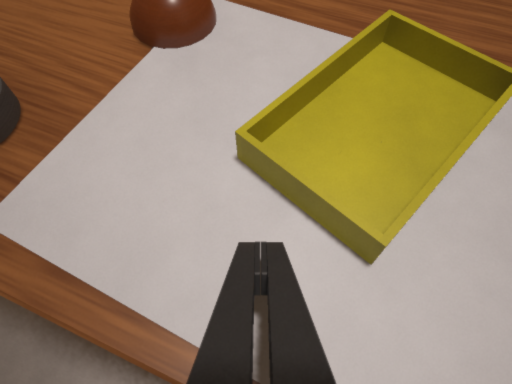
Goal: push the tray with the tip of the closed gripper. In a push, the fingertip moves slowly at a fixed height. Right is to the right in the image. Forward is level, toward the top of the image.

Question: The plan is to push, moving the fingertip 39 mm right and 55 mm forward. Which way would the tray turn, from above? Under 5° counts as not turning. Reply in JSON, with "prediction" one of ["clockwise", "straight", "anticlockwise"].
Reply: {"prediction": "straight"}
